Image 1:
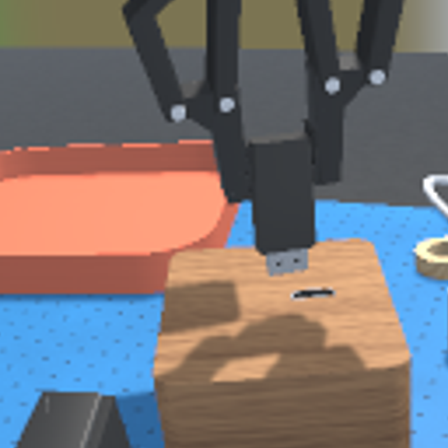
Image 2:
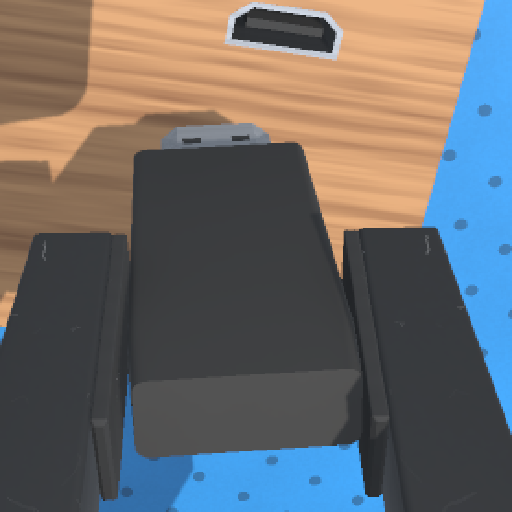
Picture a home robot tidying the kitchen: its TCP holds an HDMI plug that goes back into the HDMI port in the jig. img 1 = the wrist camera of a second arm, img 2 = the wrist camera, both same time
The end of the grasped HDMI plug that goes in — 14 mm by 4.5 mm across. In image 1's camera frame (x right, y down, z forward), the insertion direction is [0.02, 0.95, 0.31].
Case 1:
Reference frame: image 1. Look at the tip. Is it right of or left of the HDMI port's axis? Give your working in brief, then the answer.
Tip at (287, 270), HDMI port at (313, 293)
Gap along the axis ≈ 15.0 mm
Pushed straight in, it lands at (290, 309)
Its miss has a component of 24.5 px left
Scale that way ≈ 2.79 px/mm
Offset = 24.5 / 2.79 = 8.8 mm
So: Left
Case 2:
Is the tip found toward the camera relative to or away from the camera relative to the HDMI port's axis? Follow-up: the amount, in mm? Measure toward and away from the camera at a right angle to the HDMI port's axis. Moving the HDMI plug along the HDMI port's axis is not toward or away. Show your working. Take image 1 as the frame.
Image 1: tip at (287, 270), HDMI port at (313, 293)
Image 2: tip at (214, 139), HDMI port at (285, 29)
Let g be the gap along the axis, d the offset away from image 1's camera, and s the offset to the right in image 1
s ≈ -8.8 mm
In image 1 it looks 8.4 mm out along the axis: 0.89 g + 0.45 d + 0.01 s = 8.4
In image 2 it looks 10.7 mm out along the axis: 0.4 g - 0.79 d + 0.46 s = 10.7
Solving: g = 15.1 mm, d = -11.0 mm
So: Toward, 11.0 mm
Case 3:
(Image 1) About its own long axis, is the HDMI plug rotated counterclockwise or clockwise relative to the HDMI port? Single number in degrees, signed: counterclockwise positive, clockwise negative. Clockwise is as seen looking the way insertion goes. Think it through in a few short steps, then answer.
Across its tip, its midline runs from (267, 273) to (306, 267)
Matched to the HDMI port, that would run from (267, 272) to (307, 269)
So it's rolled about 12° counterclockwise
So: 12
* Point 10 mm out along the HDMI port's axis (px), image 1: (312, 268)
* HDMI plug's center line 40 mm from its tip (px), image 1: (279, 161)
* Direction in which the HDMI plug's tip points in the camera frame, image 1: [0.02, 0.95, 0.31]
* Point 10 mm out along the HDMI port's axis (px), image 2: (294, 57)
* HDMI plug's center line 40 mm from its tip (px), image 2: (240, 348)
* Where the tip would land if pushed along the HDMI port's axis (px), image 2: (208, 89)
